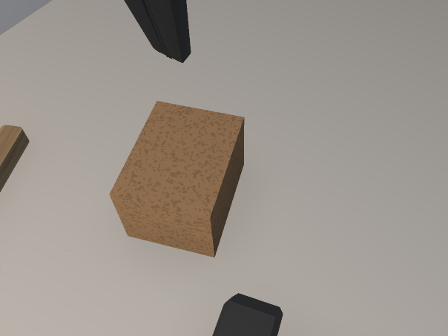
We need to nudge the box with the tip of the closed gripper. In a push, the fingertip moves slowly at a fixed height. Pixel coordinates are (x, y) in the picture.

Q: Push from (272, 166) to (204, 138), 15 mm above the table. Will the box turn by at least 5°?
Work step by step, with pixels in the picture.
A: In the picture, it goes mostly left.
The center of mass is at (185, 177). Projected to the push's height, it's at (186, 187).
The push's line passes above the center of mass.
Pushing left, above the center of mass, turns it counterclockwise.
Answer: Yes
